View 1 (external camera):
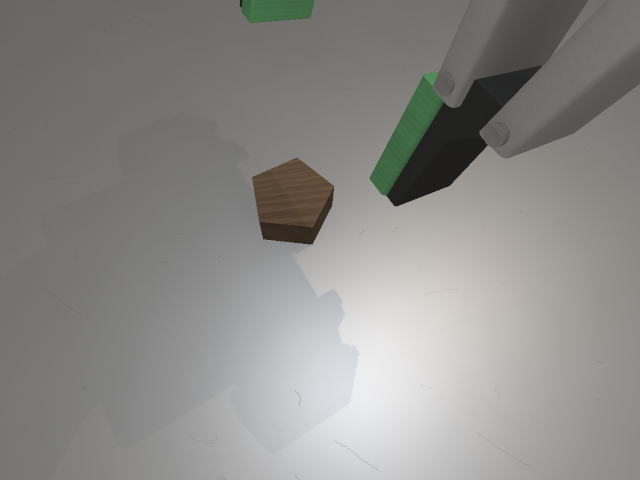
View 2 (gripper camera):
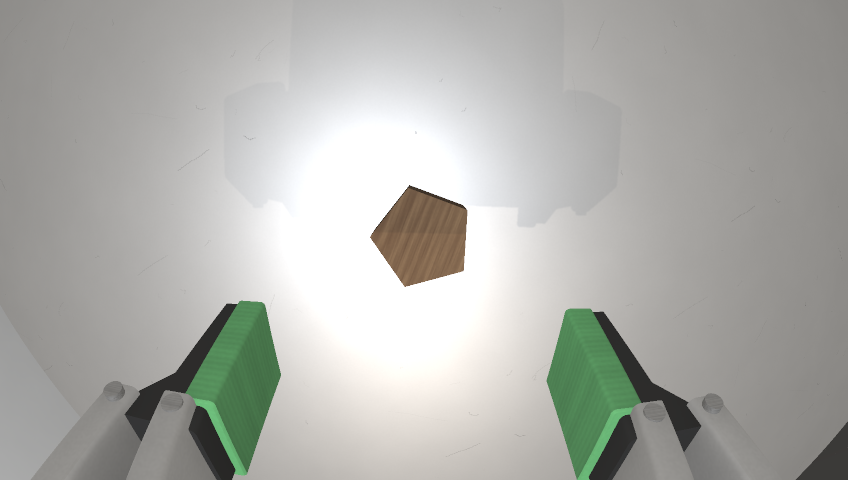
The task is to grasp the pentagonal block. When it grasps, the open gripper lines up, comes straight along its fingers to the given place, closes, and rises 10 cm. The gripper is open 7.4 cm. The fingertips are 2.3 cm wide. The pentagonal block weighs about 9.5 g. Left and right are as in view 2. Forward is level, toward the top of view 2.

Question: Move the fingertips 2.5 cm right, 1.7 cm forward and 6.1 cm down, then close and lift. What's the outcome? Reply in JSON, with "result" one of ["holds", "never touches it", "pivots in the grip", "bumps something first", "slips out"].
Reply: {"result": "bumps something first"}

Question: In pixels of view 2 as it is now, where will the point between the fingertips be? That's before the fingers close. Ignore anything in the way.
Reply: (480, 238)

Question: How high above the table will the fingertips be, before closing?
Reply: 1.0 cm

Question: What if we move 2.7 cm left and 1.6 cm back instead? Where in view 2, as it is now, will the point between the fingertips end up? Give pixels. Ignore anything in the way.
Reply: (317, 399)

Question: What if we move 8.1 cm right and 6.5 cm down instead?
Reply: (604, 274)
